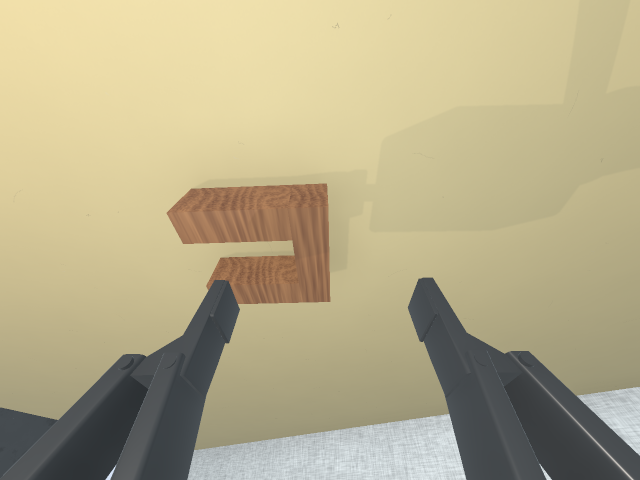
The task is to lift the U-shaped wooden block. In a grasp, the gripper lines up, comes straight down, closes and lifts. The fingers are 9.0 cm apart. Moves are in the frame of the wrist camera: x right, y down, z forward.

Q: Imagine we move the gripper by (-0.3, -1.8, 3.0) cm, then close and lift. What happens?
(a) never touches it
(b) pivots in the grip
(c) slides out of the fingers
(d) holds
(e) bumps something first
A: d

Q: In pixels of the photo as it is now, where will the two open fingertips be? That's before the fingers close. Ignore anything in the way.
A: (248, 255) and (388, 253)

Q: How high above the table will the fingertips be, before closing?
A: 2.2 cm

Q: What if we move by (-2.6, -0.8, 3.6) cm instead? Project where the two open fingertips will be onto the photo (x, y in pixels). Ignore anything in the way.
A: (215, 270) and (350, 268)

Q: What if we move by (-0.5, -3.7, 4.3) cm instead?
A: (251, 227) and (379, 225)

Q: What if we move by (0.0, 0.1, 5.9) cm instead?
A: (264, 277) and (380, 276)

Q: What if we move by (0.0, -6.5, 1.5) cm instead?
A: (244, 176) and (401, 173)
